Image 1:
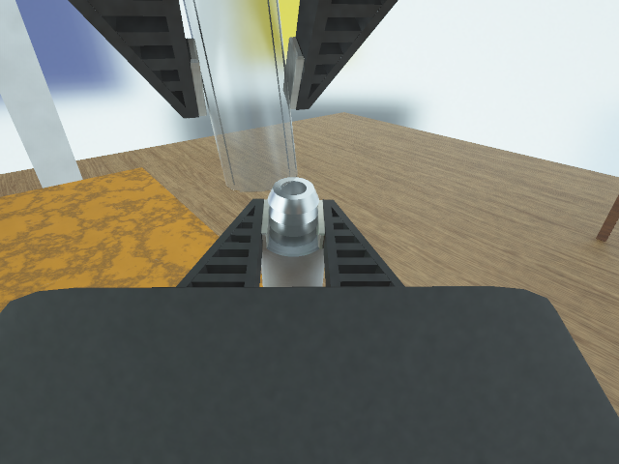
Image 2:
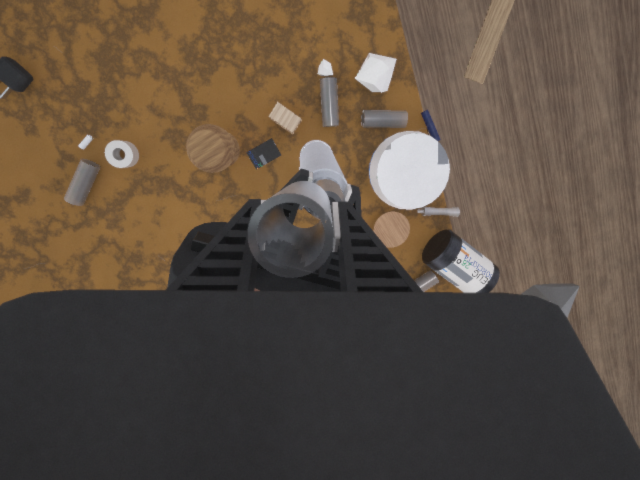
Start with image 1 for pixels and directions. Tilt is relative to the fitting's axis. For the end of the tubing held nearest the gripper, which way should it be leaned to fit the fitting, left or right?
right
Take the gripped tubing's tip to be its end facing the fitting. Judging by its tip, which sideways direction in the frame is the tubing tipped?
Right
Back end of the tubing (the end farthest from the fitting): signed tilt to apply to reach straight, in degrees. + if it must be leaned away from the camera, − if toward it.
-9.4°
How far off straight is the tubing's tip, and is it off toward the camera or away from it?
9.4°, toward the camera
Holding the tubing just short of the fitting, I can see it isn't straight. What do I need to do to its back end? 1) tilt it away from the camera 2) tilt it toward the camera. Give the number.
2
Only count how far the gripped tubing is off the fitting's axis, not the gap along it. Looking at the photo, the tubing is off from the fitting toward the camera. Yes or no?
Yes
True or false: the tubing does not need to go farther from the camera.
False
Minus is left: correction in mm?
8.9 mm
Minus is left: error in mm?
-8.9 mm
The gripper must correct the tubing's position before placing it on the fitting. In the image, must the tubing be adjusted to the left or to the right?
To the right
